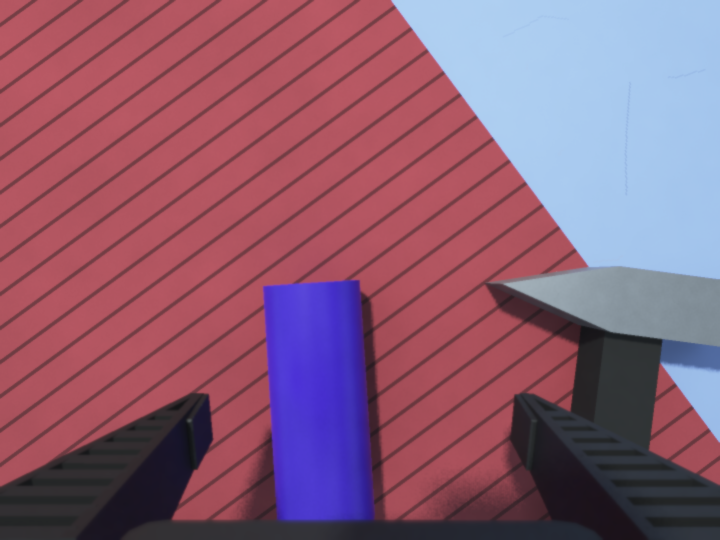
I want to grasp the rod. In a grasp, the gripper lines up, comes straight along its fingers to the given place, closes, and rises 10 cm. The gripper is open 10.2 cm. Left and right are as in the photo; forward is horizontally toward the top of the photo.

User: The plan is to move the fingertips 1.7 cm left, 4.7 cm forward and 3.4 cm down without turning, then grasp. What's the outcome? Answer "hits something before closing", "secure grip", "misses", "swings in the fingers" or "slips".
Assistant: secure grip

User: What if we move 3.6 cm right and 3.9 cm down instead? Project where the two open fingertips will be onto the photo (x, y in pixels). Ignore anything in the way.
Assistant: [327, 387] and [565, 388]

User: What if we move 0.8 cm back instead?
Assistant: [211, 440] and [511, 440]

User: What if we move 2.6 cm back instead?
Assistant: [211, 492] and [512, 493]
